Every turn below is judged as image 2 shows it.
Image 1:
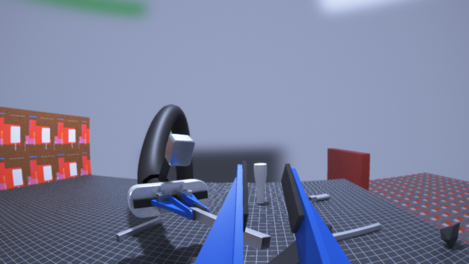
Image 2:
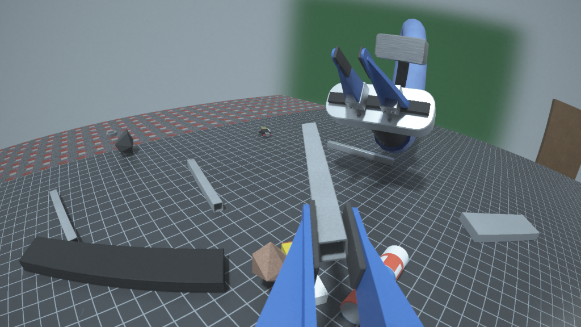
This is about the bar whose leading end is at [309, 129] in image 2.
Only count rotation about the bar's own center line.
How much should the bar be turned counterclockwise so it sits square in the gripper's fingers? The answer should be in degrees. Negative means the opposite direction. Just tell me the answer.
-12.6
